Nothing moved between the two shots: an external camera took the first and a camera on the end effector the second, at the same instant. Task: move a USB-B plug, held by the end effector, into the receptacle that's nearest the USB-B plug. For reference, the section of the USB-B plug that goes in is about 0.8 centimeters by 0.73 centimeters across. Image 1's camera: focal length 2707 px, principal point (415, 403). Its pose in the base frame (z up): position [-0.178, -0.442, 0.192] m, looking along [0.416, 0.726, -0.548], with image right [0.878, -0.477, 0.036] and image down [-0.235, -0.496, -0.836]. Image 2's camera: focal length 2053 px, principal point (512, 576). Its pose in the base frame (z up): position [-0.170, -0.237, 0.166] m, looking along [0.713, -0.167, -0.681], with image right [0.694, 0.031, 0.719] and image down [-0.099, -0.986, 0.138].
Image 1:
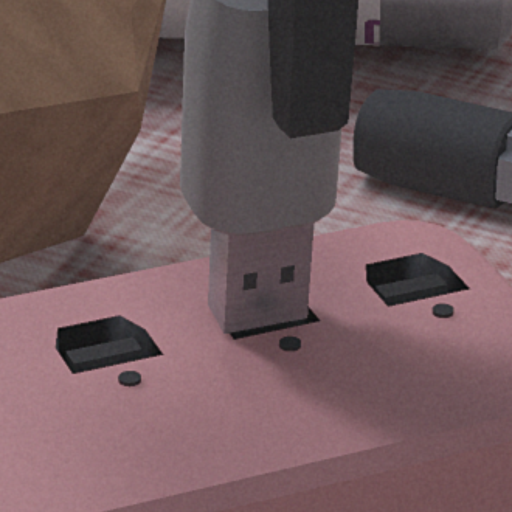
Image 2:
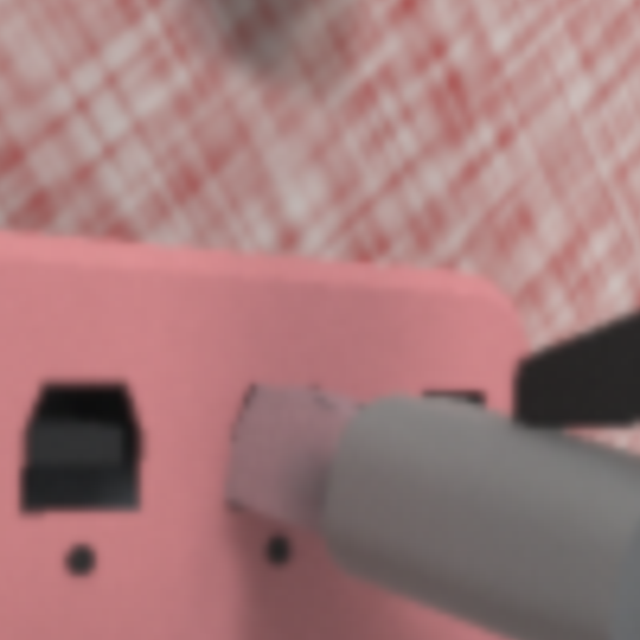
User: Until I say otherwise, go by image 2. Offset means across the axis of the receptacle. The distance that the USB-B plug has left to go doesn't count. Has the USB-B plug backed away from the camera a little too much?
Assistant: No
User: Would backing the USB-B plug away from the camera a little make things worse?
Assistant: No
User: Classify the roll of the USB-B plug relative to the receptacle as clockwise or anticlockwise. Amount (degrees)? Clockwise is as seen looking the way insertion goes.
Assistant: clockwise, 2°
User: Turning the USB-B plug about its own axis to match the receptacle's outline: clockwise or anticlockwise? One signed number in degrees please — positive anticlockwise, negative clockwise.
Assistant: 2
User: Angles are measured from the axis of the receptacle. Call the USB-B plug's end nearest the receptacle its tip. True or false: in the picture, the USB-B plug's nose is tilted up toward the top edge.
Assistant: True
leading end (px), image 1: (251, 304)
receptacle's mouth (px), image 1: (261, 309)
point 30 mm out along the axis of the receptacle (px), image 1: (262, 8)
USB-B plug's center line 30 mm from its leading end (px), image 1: (267, 22)
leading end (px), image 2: (279, 442)
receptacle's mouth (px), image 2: (282, 447)
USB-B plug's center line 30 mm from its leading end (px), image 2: (625, 563)
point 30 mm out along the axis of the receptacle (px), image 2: (637, 499)
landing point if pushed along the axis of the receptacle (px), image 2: (273, 441)
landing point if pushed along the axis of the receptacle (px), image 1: (251, 309)
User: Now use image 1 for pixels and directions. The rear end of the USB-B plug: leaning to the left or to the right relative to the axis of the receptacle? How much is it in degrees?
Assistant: right, 2°
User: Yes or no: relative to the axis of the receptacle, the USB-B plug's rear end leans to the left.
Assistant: no
